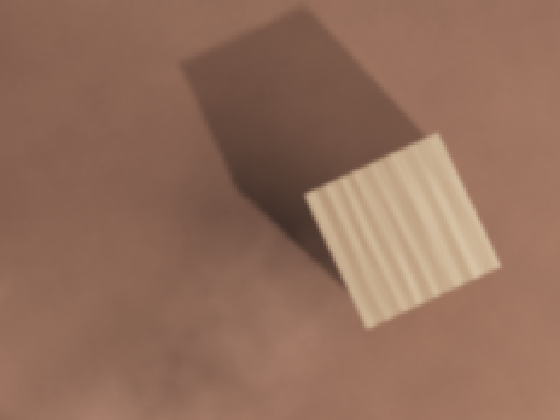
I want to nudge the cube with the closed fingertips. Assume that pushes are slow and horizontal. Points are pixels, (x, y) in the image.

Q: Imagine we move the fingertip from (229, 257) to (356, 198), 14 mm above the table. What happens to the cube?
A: It slides, and turns clockwise by about 15° (seen from above).
